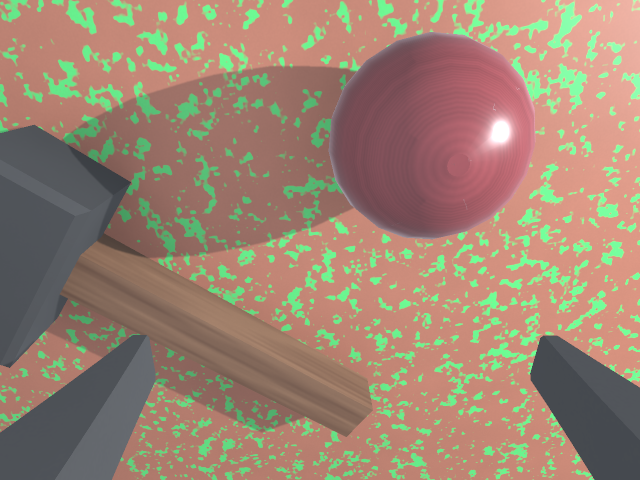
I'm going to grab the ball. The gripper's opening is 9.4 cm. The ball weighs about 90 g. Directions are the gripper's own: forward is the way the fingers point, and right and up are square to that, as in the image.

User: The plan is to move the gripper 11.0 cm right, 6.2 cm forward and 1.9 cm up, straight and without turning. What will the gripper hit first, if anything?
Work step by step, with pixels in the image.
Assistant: Path of the gripper's tip: (346, 356) to (630, 204)
Height above the table: 9.3 cm to 3.1 cm
After 8.1 cm, a finger hits the ball at (411, 227).
Answer: The ball
